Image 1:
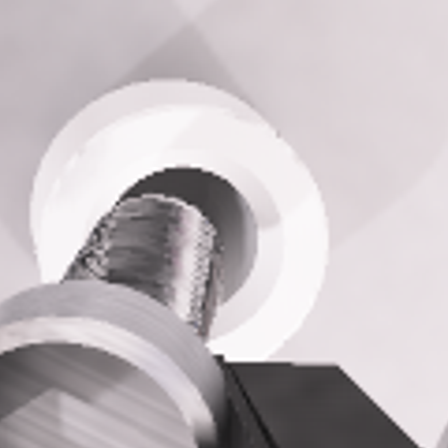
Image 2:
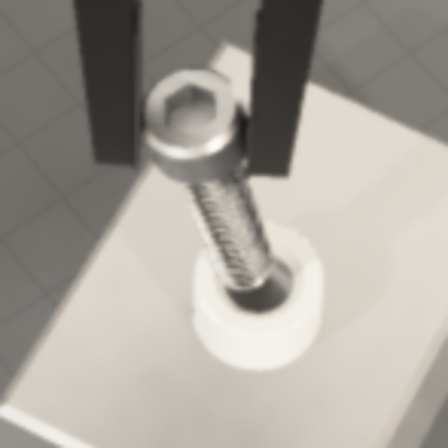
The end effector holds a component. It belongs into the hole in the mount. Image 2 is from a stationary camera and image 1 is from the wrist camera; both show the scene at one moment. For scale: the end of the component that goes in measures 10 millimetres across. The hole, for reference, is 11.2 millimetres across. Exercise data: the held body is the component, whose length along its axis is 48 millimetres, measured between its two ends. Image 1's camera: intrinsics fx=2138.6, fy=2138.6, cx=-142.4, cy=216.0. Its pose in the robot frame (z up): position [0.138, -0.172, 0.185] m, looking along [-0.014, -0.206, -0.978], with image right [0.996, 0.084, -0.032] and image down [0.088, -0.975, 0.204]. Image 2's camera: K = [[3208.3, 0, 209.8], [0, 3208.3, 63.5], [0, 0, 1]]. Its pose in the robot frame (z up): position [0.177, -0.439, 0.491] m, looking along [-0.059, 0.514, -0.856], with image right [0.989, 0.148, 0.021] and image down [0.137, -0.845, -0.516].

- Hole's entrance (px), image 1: (183, 247)
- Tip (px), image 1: (154, 261)
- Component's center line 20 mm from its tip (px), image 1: (124, 332)
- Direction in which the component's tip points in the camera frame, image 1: [0.23, -0.20, 0.95]
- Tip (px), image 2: (244, 263)
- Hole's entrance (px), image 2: (259, 277)
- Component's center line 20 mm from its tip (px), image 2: (222, 202)
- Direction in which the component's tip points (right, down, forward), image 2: [0.17, 0.52, 0.84]
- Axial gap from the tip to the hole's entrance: 4.5 mm
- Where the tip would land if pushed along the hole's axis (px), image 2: (243, 276)
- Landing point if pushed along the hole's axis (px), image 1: (148, 247)
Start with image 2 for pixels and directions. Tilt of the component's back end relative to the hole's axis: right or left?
Left
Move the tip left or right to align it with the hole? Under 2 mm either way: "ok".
Right
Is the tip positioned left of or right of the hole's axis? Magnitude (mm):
Left, 2.5 mm
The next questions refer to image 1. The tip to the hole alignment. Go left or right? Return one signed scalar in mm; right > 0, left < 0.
2.5
